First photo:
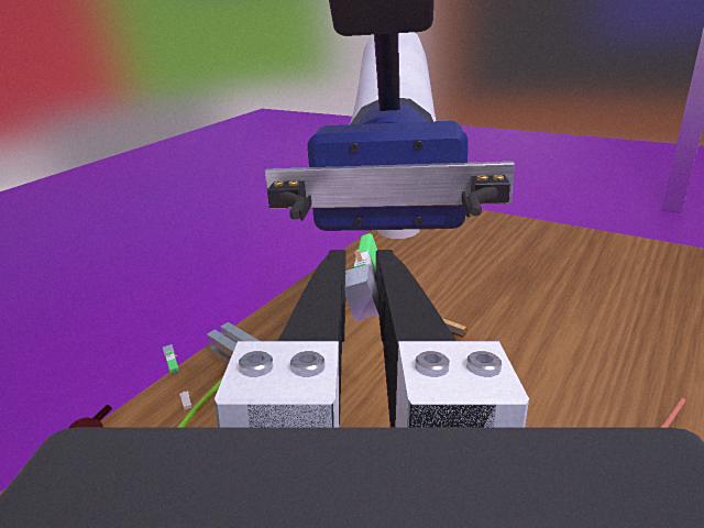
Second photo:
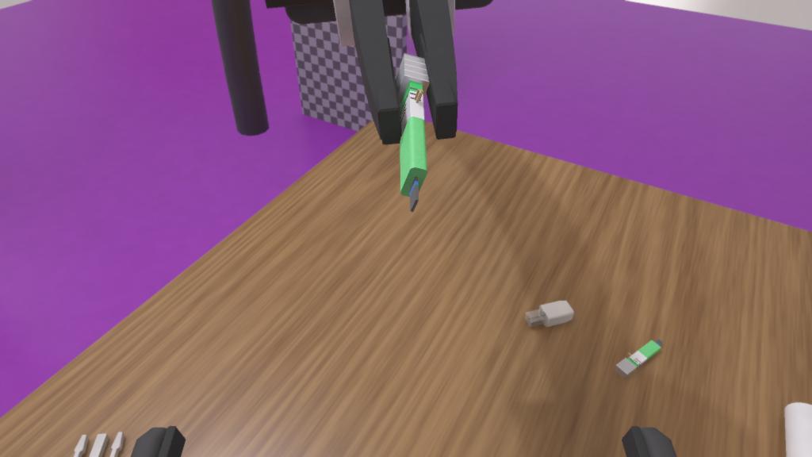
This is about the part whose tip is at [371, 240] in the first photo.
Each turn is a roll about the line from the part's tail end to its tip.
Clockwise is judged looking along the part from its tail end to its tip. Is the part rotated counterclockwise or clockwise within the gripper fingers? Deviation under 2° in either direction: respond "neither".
counterclockwise
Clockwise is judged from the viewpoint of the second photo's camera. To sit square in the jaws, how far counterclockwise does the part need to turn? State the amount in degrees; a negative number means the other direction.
20
